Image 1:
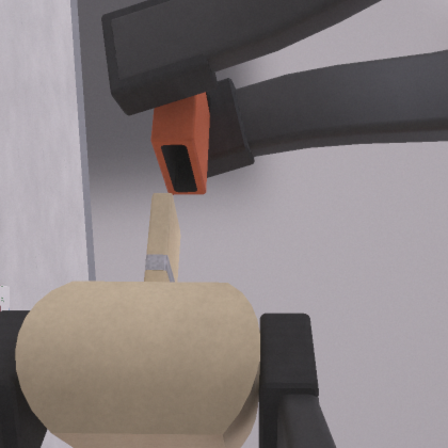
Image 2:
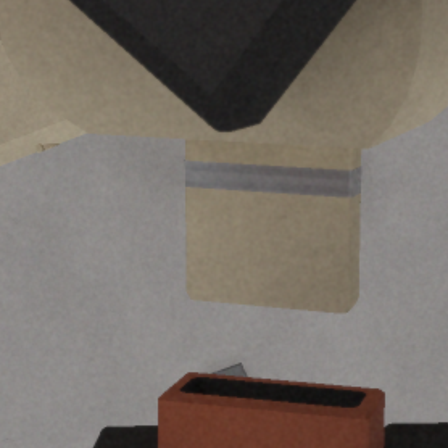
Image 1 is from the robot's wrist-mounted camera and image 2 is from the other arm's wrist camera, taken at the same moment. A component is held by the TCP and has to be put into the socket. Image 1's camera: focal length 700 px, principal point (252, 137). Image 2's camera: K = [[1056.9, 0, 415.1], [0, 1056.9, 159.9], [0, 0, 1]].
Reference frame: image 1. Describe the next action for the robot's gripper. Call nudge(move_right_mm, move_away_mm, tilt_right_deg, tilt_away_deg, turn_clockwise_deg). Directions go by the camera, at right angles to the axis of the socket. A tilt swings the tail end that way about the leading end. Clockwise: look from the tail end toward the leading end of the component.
nudge(1.7, -1.1, 0, 0, -3)
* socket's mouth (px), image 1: (180, 169)
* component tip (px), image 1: (167, 213)
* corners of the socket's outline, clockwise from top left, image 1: (159, 144), (186, 144), (198, 192), (174, 192)
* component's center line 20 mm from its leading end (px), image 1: (158, 322)
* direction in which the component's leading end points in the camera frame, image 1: [0.01, -0.85, 0.52]
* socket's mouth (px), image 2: (272, 391)
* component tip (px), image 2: (272, 302)
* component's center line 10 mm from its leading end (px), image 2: (272, 203)
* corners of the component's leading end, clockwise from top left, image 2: (189, 299), (203, 291), (355, 304), (345, 314)
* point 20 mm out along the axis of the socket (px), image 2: (273, 192)
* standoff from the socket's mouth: 9 mm
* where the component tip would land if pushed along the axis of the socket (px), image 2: (271, 384)
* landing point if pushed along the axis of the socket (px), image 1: (170, 171)
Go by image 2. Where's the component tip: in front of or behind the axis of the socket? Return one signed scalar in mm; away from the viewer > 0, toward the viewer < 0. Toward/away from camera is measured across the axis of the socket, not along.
2
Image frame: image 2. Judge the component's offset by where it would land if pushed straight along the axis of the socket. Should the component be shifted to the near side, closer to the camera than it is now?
Yes
